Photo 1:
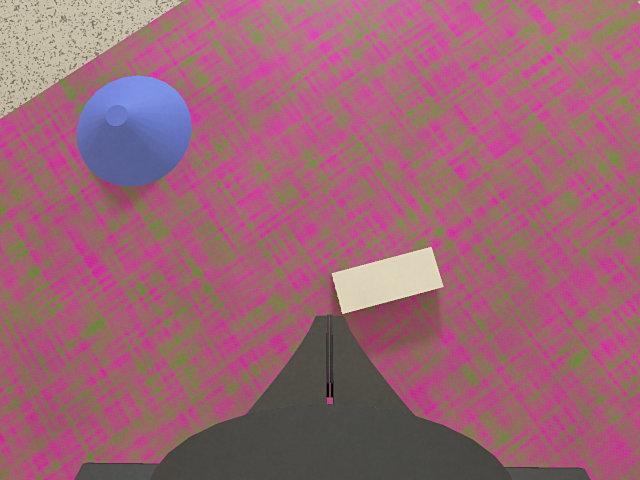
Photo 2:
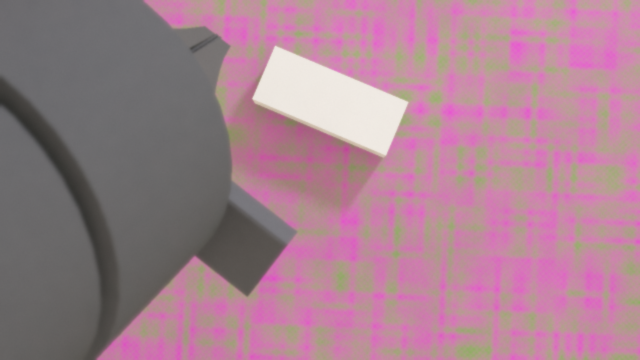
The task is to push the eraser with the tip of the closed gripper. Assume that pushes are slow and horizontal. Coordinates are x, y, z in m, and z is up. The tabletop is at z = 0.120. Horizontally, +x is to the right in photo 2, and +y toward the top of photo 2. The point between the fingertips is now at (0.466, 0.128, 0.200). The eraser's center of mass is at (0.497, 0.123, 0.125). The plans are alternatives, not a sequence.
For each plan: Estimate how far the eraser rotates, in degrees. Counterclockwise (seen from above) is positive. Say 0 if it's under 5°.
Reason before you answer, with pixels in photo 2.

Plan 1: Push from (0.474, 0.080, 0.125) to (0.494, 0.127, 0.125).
Center of mass: (330, 102)
Path: (261, 225) to (319, 90)
Looking along the push, its line passes 0.005 m left of the center of mass.
Pushing on the left turns it clockwise.
Answer: -27

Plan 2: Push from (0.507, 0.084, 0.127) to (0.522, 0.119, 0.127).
Center of mass: (330, 102)
Path: (359, 213) to (401, 114)
Looking along the push, its line passes 0.024 m right of the center of mass.
Pushing on the right turns it counterclockwise.
Answer: 29

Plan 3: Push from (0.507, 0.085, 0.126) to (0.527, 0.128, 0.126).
Center of mass: (330, 102)
Path: (358, 210) to (415, 88)
Looking along the push, its line passes 0.025 m right of the center of mass.
Pushing on the right turns it counterclockwise.
Answer: 43
